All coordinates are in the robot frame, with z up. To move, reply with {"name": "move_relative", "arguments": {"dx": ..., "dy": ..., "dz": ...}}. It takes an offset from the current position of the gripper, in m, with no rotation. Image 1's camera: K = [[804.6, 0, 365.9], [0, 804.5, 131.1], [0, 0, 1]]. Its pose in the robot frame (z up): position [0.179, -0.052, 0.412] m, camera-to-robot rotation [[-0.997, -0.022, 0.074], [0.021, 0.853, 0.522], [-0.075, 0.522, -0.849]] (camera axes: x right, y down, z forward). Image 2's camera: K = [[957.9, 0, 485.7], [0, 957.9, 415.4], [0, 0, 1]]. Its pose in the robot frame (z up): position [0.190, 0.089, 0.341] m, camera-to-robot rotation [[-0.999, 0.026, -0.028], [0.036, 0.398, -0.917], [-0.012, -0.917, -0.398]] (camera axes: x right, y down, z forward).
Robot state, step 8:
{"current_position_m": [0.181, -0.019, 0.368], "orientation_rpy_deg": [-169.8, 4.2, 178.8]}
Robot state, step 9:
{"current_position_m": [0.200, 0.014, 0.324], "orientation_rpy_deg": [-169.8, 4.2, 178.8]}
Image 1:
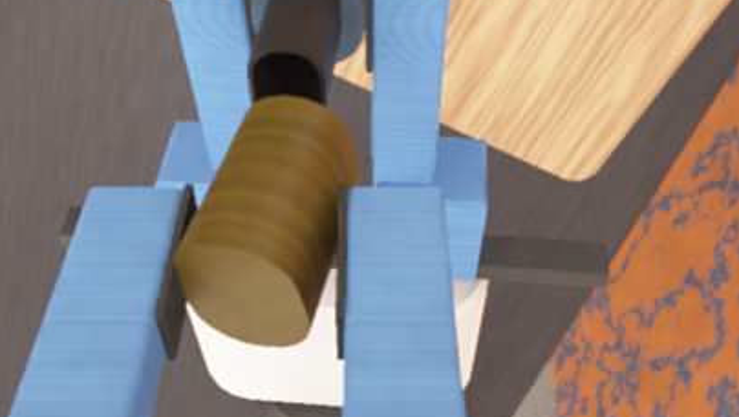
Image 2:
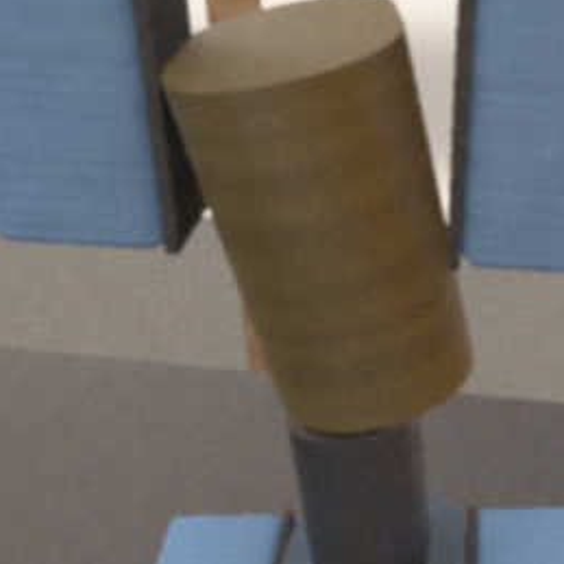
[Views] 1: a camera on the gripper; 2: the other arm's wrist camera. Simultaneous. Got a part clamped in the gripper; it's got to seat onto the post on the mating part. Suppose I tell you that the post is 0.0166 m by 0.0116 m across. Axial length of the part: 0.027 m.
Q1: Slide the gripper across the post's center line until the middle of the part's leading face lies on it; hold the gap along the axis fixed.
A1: {"name": "move_relative", "arguments": {"dx": 0.003, "dy": -0.005, "dz": 0.001}}
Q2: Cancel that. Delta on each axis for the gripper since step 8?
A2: [0.019, 0.033, -0.044]
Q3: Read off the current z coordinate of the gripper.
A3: 0.324 m
